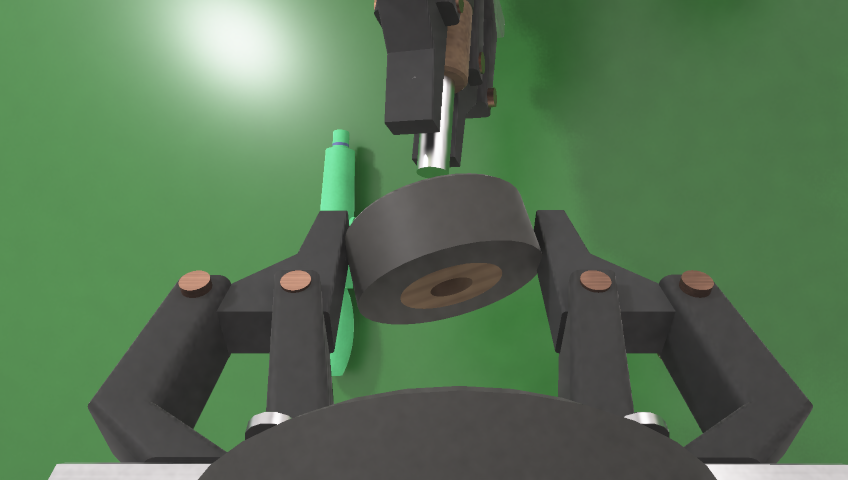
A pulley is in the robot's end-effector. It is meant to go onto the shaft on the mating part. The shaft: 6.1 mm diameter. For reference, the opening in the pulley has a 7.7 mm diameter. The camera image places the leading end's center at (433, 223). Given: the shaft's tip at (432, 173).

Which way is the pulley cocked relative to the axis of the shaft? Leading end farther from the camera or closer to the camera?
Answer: Farther

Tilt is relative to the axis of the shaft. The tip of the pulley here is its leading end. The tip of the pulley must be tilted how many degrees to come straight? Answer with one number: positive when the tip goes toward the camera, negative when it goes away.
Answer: +12°

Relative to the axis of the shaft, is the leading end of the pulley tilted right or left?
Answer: Left

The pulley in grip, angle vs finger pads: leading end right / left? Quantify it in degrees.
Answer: 14° left

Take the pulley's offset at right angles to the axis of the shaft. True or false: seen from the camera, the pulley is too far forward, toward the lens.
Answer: False

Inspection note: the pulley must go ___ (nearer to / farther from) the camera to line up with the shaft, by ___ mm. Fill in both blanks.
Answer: Nearer to, 1.1 mm

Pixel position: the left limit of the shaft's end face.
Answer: (416, 171)

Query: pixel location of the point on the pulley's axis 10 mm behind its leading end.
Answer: (446, 271)

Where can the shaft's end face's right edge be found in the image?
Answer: (448, 174)

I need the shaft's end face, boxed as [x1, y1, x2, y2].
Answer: [416, 166, 448, 179]

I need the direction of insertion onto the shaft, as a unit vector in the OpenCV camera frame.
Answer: [0.08, -0.96, 0.25]

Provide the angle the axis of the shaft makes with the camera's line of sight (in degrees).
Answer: 68

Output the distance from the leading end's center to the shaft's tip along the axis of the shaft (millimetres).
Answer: 9.5

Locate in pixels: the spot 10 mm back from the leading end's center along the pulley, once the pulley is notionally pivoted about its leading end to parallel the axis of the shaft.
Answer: (429, 275)

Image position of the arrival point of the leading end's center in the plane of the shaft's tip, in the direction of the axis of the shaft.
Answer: (436, 175)
